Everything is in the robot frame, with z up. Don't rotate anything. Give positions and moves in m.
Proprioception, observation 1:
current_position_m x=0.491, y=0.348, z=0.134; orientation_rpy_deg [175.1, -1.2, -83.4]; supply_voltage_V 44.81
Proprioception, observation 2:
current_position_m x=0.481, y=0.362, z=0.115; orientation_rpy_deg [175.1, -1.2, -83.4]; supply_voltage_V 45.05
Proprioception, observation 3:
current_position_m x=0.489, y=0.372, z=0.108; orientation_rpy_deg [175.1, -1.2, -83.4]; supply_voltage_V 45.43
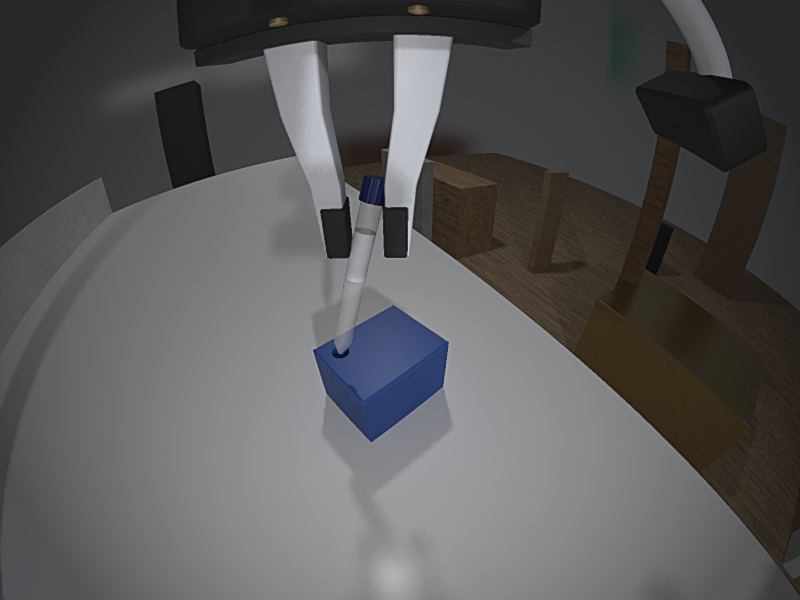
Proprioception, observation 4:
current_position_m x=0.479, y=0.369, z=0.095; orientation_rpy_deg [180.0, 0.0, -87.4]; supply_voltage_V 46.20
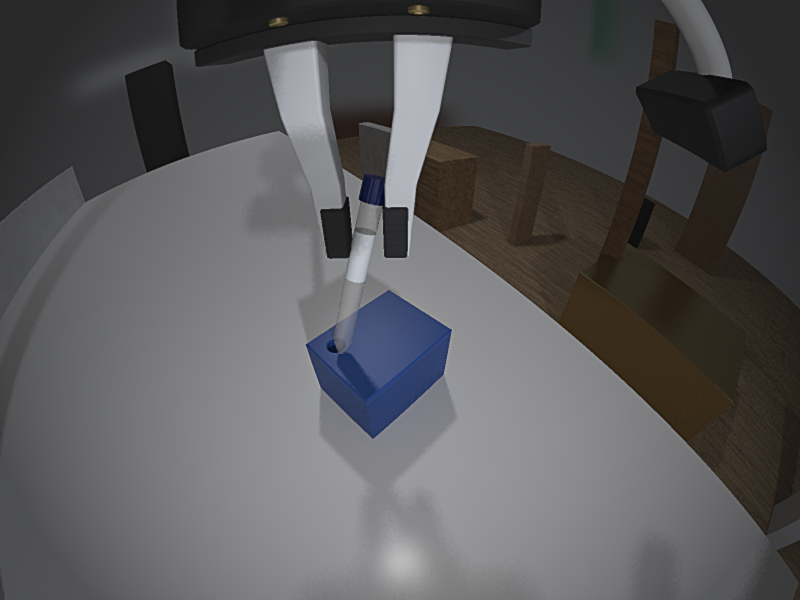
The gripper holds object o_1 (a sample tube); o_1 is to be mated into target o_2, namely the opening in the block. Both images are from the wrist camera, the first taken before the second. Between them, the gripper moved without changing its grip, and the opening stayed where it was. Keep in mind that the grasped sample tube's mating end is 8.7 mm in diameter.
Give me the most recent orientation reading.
[180.0, 0.0, -87.4]

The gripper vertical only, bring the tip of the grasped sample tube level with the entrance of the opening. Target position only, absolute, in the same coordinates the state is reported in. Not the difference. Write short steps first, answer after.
Now at x=0.479, y=0.369, z=0.095
Move by x=0.000, y=0.000, z=-0.001
x: 0.479 + 0.000 = 0.479
y: 0.369 + 0.000 = 0.369
z: 0.095 - 0.001 = 0.094
So: x=0.479, y=0.369, z=0.094

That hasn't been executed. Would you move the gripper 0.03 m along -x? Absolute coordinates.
x=0.449, y=0.369, z=0.095

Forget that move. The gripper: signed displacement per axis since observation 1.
x=-0.012, y=0.021, z=-0.039

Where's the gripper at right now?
x=0.479, y=0.369, z=0.095
